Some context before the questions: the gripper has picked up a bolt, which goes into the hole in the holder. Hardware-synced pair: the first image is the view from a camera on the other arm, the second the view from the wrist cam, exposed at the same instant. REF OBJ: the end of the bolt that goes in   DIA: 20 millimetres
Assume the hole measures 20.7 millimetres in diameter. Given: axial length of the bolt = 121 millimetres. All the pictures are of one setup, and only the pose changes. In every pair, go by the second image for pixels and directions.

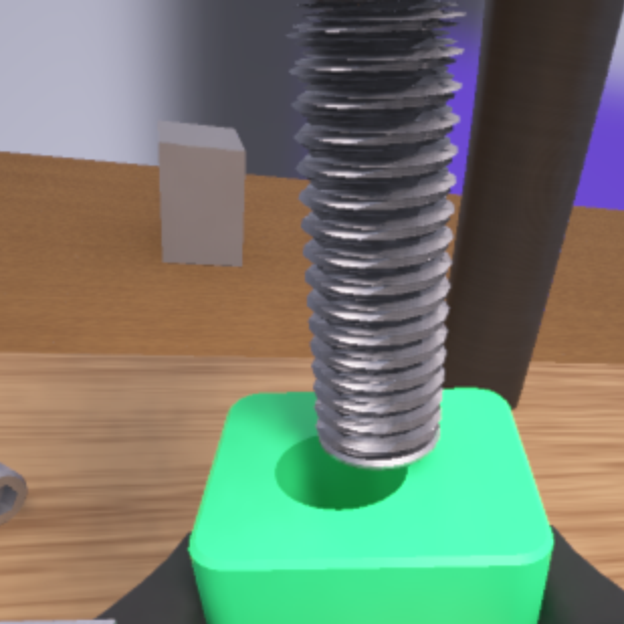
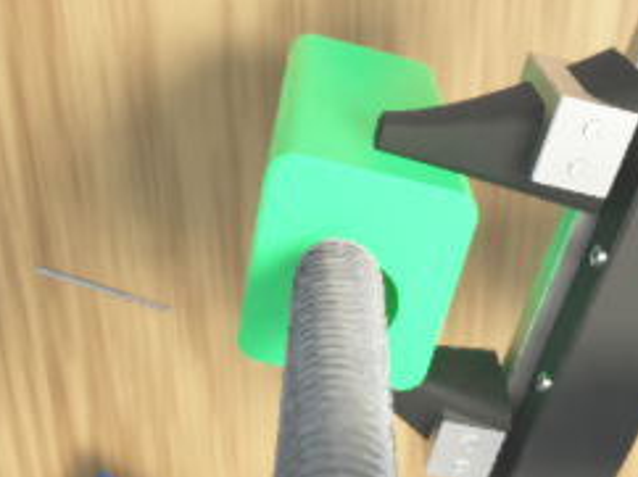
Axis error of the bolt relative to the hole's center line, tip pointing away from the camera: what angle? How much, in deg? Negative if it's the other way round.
0
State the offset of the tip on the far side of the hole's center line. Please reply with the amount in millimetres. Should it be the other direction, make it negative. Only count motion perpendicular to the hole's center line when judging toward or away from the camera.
-7.0

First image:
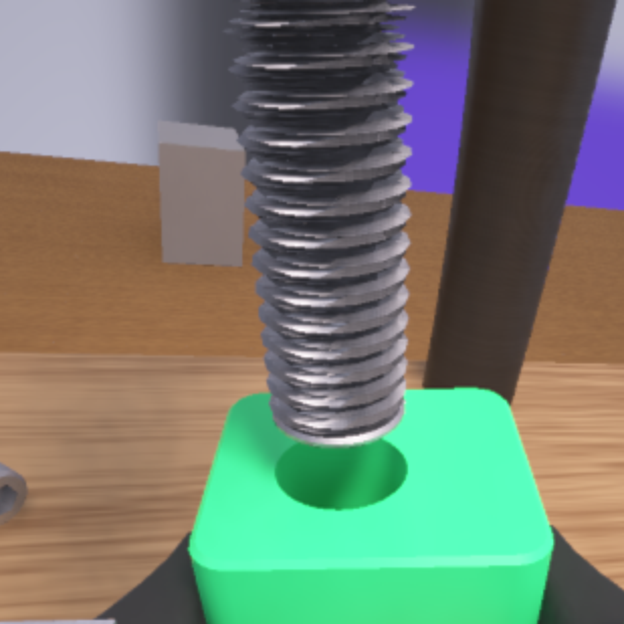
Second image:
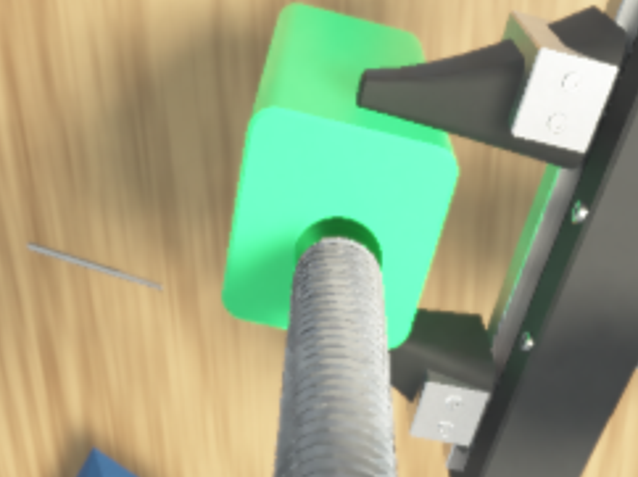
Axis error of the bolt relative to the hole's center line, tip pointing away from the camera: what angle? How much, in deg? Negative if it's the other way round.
0
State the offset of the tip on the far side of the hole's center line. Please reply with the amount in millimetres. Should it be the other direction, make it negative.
0.0

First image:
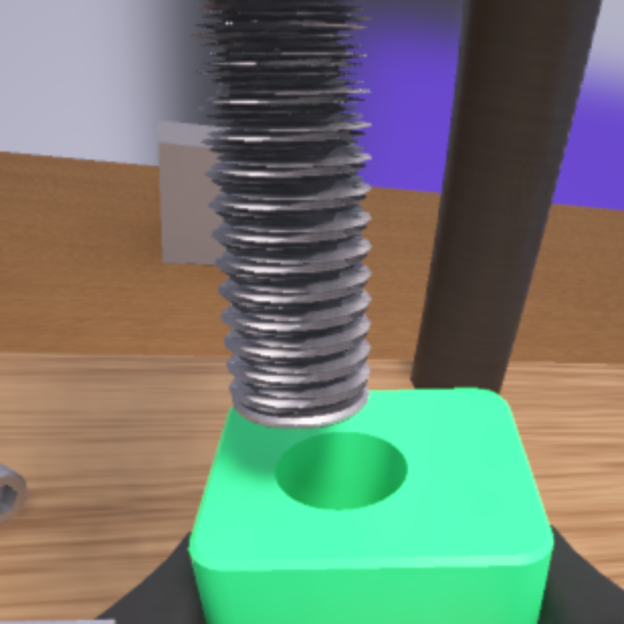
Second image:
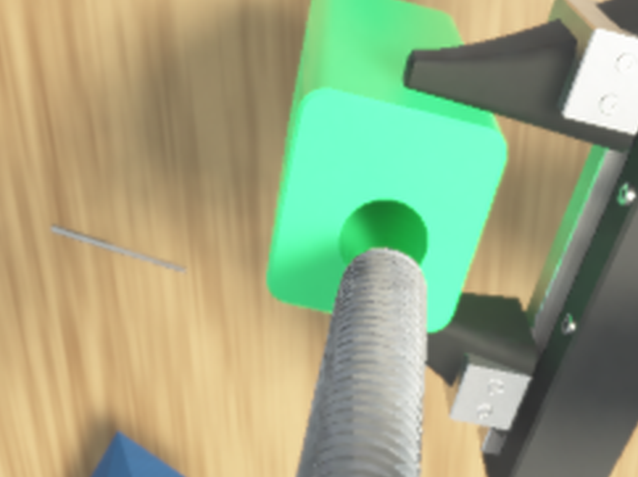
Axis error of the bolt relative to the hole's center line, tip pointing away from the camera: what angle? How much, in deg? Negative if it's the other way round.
3
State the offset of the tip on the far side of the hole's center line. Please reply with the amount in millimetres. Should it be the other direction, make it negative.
5.2

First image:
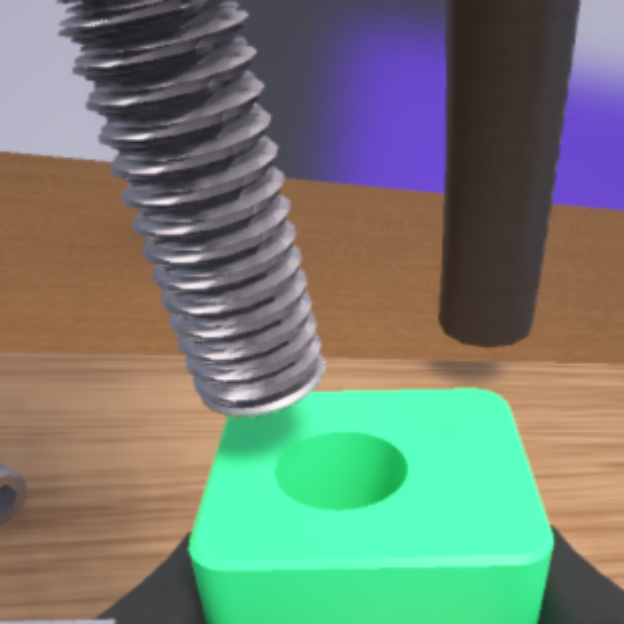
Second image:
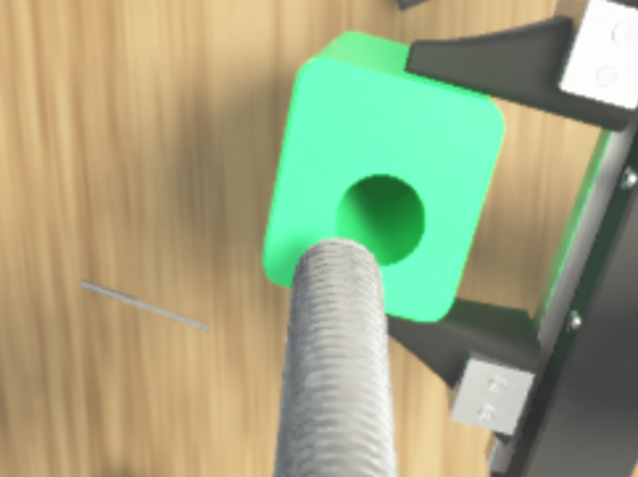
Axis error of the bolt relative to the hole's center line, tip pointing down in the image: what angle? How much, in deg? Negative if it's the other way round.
-9
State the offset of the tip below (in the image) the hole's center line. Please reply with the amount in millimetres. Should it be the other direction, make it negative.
9.8

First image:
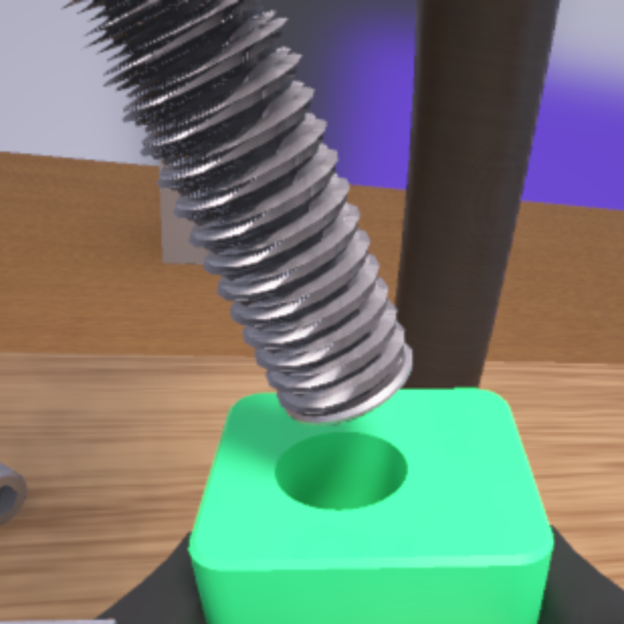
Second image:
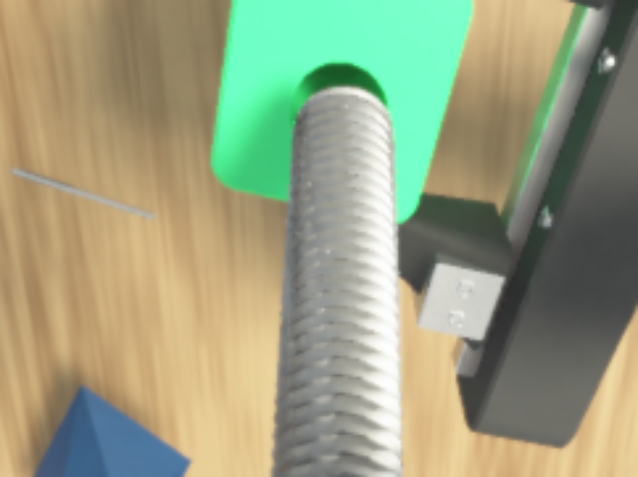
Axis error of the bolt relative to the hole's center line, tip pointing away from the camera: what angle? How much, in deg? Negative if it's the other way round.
-20
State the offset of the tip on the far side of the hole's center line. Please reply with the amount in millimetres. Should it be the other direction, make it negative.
-1.5
